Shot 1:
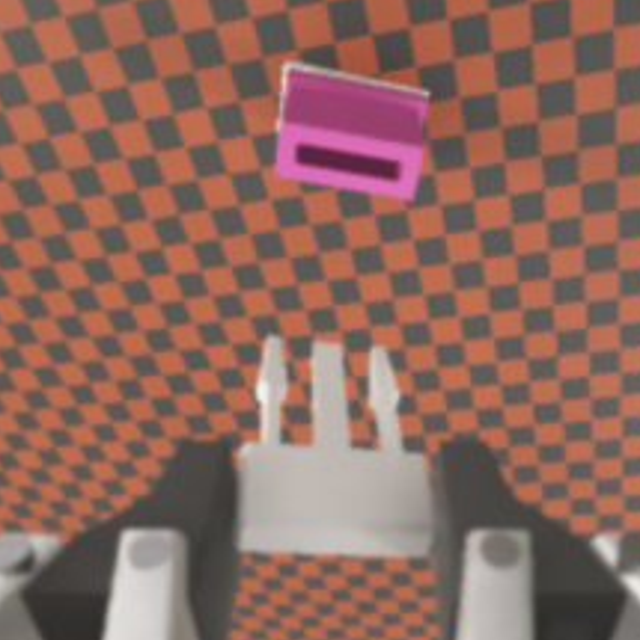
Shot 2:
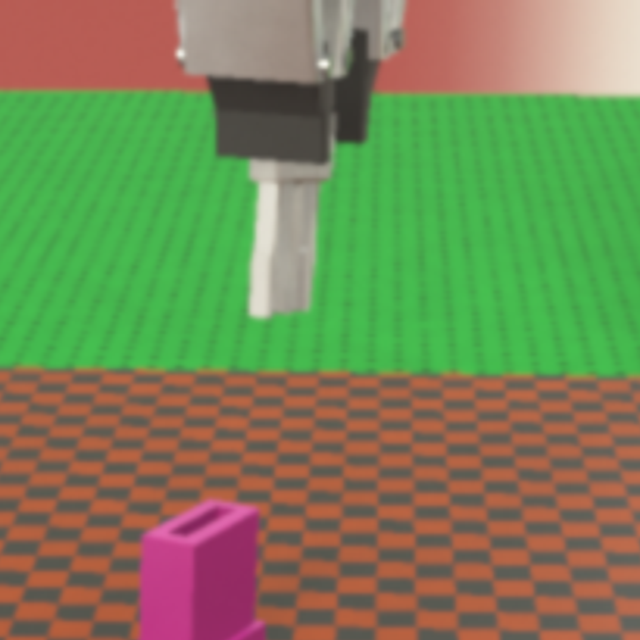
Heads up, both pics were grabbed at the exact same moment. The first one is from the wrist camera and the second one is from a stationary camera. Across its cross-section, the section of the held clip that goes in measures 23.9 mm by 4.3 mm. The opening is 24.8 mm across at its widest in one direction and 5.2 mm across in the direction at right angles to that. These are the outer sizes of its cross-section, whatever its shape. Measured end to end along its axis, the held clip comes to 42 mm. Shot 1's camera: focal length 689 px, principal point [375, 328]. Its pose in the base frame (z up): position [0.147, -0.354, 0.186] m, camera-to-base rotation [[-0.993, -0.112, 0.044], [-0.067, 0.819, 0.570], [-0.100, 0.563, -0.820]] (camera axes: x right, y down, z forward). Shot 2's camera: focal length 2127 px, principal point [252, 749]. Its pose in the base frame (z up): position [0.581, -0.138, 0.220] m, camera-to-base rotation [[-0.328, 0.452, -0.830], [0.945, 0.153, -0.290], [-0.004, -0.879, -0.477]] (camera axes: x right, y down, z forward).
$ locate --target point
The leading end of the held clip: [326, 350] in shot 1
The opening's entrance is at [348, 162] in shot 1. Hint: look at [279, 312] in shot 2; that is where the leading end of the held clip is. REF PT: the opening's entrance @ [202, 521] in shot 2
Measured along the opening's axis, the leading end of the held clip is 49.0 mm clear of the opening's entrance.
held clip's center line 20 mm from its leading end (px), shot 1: [330, 427]
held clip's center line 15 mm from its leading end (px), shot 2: [285, 240]
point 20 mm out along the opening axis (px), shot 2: [204, 434]
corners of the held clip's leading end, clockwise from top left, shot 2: [248, 315], [291, 308], [309, 310], [267, 317]
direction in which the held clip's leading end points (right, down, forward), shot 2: [-0.08, 0.95, 0.31]
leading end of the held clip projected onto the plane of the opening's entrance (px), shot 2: [269, 533]
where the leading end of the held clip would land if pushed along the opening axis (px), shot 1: [337, 228]
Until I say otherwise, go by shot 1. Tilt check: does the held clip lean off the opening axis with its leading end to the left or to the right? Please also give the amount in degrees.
5.6° left
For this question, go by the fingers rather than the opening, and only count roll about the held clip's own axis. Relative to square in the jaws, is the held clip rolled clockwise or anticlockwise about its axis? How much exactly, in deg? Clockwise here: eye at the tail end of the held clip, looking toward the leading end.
11.0° clockwise
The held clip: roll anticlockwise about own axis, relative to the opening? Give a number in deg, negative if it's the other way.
-0.1
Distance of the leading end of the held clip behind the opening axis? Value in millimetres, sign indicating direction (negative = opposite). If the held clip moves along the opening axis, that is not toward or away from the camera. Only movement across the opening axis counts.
+17
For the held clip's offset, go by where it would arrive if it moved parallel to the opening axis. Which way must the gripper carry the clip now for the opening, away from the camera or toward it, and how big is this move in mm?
Toward the camera, 17 mm.
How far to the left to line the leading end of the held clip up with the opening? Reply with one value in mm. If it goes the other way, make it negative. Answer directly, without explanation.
-1
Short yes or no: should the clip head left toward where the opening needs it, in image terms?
No
